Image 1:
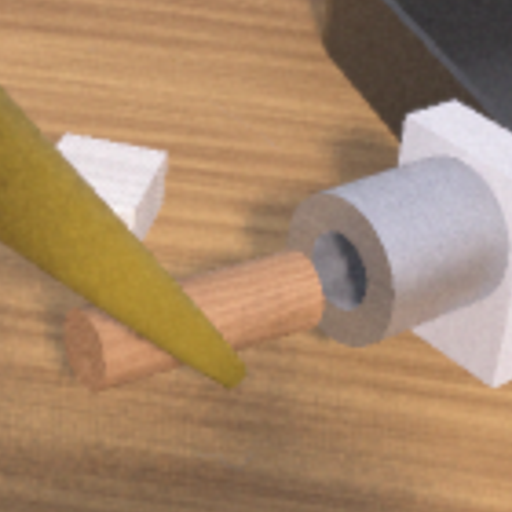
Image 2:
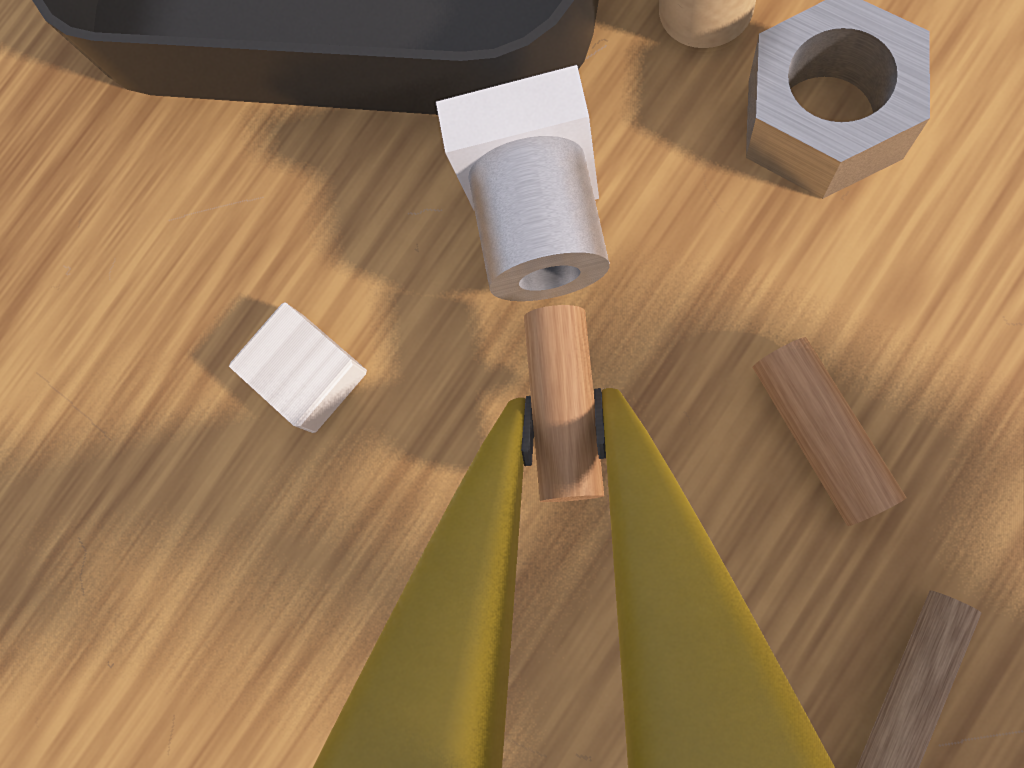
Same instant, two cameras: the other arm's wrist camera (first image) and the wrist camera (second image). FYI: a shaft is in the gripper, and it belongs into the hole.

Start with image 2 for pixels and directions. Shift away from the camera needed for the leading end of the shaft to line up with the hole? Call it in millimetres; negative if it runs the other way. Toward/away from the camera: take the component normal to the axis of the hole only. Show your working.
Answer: Image 2: tip at (554, 314), hole at (549, 278)
Image 1: tip at (299, 289), hole at (339, 270)
Let g be the gap along the axis, d the offset away from image 2's camera, and s the offset to the right in image 2
s ≈ -0.6 mm
In image 2 it looks 8.3 mm out along the axis: 0.94 g + 0.34 d = 8.3
In image 1 it looks 0.7 mm across the axis (down is positive): 0.72 d + 0.69 s = 0.7
Solving: g = 8.3 mm, d = 1.5 mm
=> -1.5
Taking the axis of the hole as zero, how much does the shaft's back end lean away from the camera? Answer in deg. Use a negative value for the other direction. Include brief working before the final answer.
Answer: If it were straight, the shaft would be seen about 72° from end-on
It's seen about 73° from end-on
Its back end leans 73 - 72 = 1° further from the camera, so its tip points nearer to the camera
=> 1
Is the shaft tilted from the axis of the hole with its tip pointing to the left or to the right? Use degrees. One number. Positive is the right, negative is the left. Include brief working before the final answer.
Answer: Tip at (554, 314)
30 mm back along its center line: (566, 444)
If it were straight, that would be at (580, 442)
The difference has a component of 14.4 px to the left
At about 4.54 px/mm, that's 14.4 / 4.54 = 3.2 mm
Its back end leans asin(3.2 / 30) = 6° that way, so its tip points to the right
=> 6
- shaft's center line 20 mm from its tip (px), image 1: (200, 317)
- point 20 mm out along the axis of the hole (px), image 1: (250, 303)
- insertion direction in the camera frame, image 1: [0.77, -0.26, 0.59]
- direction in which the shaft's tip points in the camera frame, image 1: [0.83, -0.21, 0.51]
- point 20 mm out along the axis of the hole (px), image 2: (566, 361)
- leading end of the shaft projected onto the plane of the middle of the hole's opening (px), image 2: (547, 281)
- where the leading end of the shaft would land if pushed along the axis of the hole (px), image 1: (335, 276)
